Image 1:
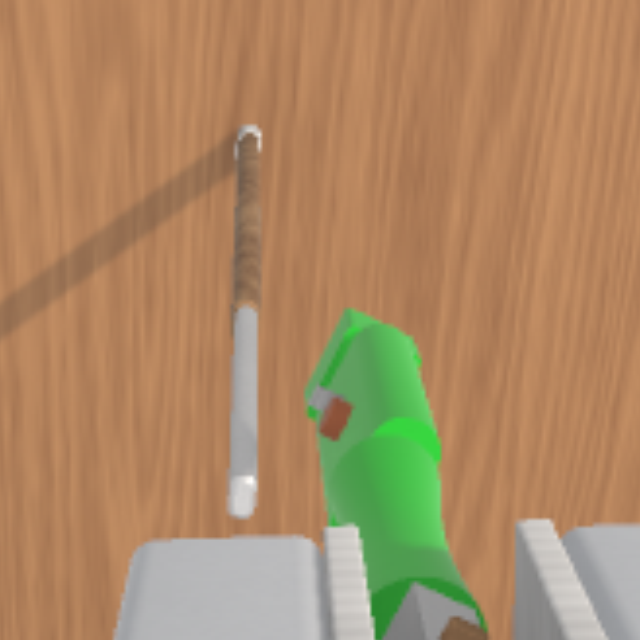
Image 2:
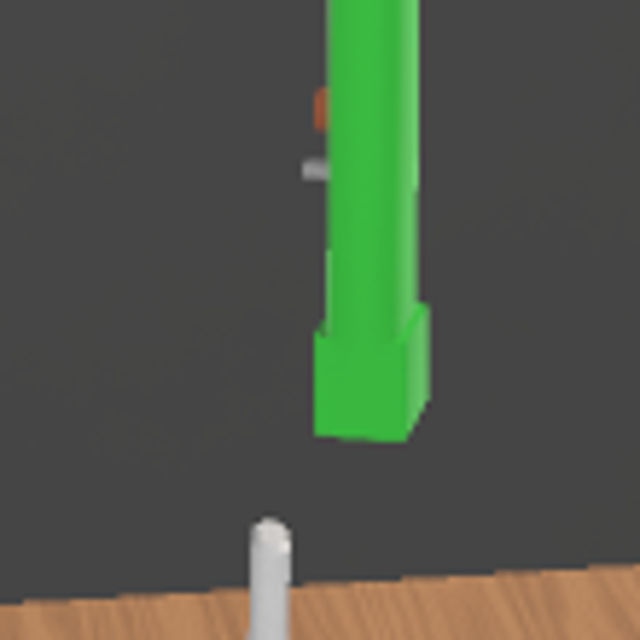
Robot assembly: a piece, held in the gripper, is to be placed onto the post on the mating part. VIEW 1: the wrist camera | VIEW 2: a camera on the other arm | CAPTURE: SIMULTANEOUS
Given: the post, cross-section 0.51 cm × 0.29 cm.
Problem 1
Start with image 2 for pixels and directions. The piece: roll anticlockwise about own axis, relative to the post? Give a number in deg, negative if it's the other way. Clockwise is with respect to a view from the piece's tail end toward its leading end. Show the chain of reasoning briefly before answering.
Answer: Across its leading end, its midline runs from [325, 416] to [416, 423]
Matched to the post, that would run from [325, 421] to [416, 418]
So it's rolled about 19° clockwise
Answer: -19

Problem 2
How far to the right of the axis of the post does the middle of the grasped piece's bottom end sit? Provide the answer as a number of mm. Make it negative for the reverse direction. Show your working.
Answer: Leading end at [371, 419], post at [271, 532]
Gap along the axis ≈ 1.2 mm
Pushed straight on, it lands at [370, 432]
Its miss has a component of 94.2 px to the right
Scale that way ≈ 12.01 px/mm
Offset = 94.2 / 12.01 = 7.8 mm
Answer: 7.8

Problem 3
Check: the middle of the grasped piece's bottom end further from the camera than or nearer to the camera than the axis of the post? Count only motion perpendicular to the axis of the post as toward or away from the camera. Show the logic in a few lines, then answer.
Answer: Image 2: leading end at [371, 419], post at [271, 532]
Image 1: leading end at [359, 366], post at [242, 499]
Let g be the gap along the axis, d the offset away from image 2's camera, and s the offset to the right in image 2
s ≈ 7.8 mm
In image 2 it looks 10.0 mm out along the axis: 0.87 g + 0.5 d - 0.01 s = 10.0
In image 1 it looks -13.8 mm out along the axis: 0.42 g - 0.88 d + 0.21 s = -13.8
Solving: g = 1.2 mm, d = 18.1 mm
Answer: further

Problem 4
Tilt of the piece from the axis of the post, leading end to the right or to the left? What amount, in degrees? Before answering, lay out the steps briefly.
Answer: Leading end at [371, 419]
30 mm back along its center line: [374, 79]
If it were straight, that would be at [387, 93]
The difference has a component of 13.4 px to the left
At about 12.21 px/mm, that's 13.4 / 12.21 = 1.1 mm
Its tail end leans asin(1.1 / 30) = 2° that way, so its leading end points to the right
Answer: 2° right

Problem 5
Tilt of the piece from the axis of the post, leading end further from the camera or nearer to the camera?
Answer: nearer

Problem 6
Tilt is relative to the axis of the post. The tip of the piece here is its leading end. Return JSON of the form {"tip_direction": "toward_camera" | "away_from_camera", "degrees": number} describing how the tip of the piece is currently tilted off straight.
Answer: {"tip_direction": "toward_camera", "degrees": 7}

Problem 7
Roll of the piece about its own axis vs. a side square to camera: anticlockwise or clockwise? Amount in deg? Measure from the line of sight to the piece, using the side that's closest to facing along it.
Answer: 11° clockwise
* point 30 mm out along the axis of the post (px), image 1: [240, 635]
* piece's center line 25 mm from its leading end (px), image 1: [372, 430]
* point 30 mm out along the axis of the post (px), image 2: [283, 192]
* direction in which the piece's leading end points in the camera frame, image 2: [0.01, 0.94, 0.33]
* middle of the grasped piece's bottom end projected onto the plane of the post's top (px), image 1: [358, 362]
